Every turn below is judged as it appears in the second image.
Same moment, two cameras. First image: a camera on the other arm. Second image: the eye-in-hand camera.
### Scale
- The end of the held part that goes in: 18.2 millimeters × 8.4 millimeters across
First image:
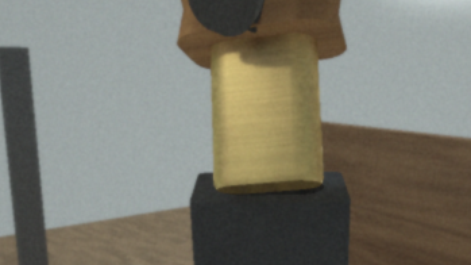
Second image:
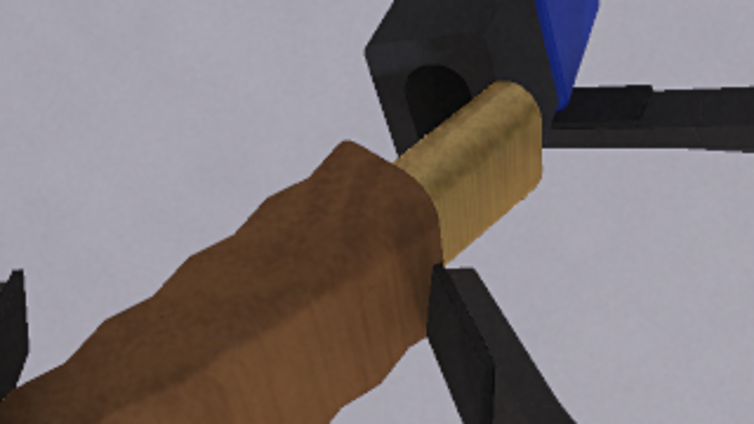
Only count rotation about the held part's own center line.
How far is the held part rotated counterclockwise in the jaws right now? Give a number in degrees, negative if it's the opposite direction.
+17
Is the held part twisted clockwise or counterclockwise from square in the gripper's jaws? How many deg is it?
17° counterclockwise
